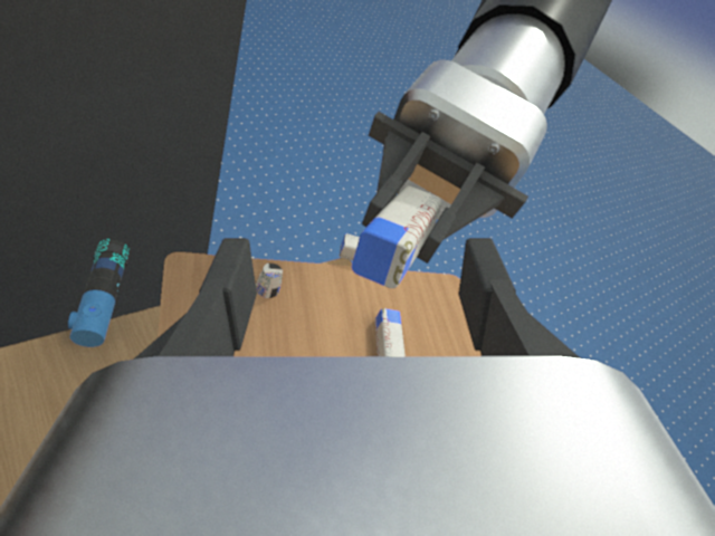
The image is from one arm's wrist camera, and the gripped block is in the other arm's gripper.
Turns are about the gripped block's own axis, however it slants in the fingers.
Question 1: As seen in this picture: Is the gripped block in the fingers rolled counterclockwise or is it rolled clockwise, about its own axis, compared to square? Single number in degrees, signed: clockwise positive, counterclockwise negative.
-10
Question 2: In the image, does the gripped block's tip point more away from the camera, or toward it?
Toward
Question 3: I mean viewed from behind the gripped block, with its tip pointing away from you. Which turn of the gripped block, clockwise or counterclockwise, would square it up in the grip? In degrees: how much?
10° counterclockwise
